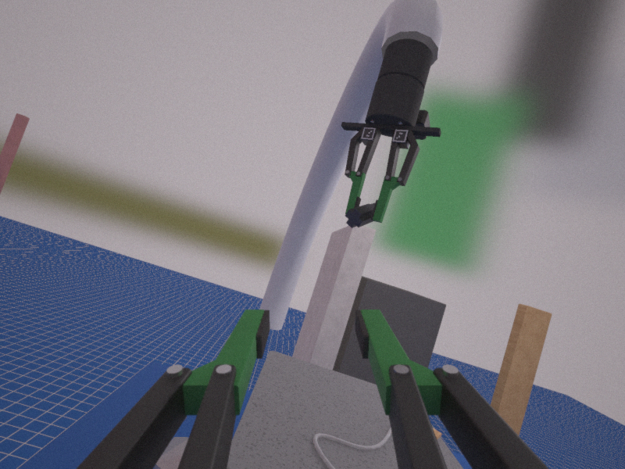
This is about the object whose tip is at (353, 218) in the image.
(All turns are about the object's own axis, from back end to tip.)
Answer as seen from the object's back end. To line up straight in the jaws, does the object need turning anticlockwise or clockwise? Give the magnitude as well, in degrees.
28.0° clockwise

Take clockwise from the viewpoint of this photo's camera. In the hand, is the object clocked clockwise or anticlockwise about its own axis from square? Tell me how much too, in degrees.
28.0° clockwise

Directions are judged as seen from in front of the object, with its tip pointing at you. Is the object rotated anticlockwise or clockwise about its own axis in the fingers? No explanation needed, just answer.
clockwise
